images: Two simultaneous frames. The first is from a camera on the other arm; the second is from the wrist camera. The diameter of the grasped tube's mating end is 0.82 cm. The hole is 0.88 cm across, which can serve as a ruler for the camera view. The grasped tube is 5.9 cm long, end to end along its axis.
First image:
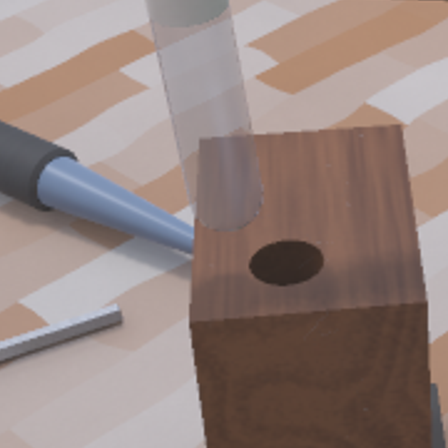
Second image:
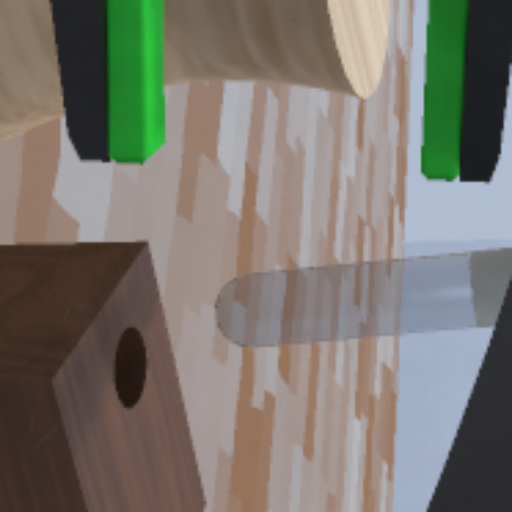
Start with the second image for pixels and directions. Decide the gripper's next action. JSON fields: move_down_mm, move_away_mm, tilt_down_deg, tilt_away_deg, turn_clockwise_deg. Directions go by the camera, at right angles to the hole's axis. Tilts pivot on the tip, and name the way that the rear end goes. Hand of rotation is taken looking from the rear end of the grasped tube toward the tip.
{"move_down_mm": 5.7, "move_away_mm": -2.9, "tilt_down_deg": 4, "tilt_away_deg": -1, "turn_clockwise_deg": 0}
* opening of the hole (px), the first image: (286, 262)
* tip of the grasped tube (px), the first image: (231, 223)
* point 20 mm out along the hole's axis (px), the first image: (273, 119)
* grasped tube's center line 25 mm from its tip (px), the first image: (194, 36)
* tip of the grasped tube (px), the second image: (217, 313)
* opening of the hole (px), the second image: (131, 367)
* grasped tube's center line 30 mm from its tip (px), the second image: (486, 288)
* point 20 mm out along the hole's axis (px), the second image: (310, 365)
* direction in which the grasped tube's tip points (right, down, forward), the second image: [-0.99, 0.10, 0.11]
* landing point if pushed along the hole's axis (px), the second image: (142, 314)
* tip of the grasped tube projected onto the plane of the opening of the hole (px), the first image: (238, 282)
